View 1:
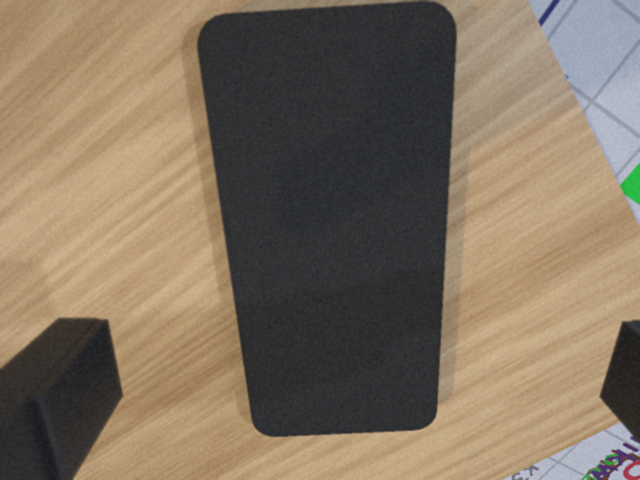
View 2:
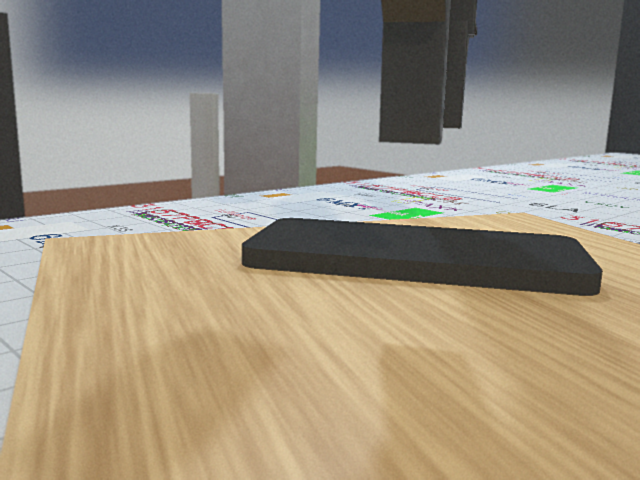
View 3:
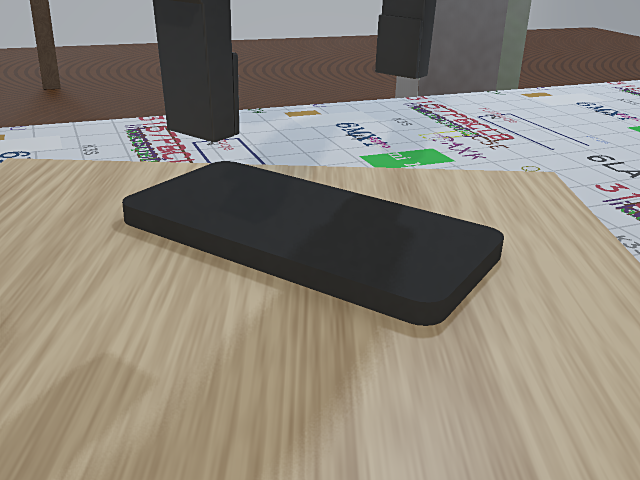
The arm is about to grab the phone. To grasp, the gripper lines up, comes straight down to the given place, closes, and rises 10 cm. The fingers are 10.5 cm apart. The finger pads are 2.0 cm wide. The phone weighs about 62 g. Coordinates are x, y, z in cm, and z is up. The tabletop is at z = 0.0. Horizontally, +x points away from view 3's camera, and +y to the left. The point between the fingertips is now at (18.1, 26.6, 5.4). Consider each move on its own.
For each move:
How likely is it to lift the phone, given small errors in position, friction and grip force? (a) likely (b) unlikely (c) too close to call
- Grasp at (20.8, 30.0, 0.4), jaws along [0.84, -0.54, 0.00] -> a
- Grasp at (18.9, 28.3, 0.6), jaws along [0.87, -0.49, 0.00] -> a
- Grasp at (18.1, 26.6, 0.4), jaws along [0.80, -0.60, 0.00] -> a
